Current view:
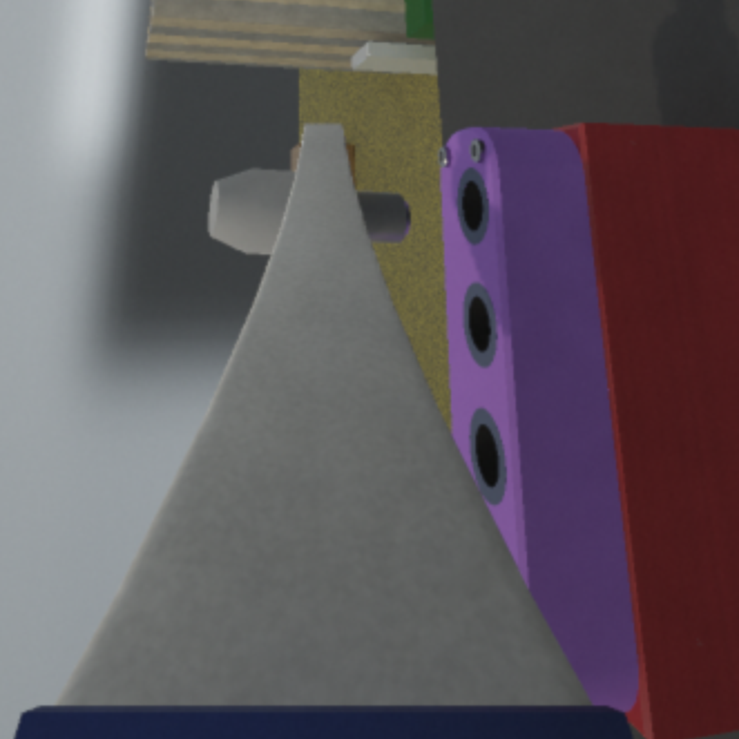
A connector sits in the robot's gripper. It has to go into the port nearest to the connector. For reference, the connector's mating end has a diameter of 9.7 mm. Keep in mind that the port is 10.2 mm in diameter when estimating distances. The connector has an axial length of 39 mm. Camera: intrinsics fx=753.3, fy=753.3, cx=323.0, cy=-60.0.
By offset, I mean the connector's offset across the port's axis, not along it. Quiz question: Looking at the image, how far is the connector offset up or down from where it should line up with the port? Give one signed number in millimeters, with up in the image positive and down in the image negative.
-3 mm
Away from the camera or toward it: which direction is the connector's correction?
Away from the camera.
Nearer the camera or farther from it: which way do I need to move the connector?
Farther from it.
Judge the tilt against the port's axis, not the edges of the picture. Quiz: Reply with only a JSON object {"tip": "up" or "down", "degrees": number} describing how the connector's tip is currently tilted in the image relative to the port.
{"tip": "down", "degrees": 2.3}
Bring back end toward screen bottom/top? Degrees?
Toward screen bottom, 2.3°
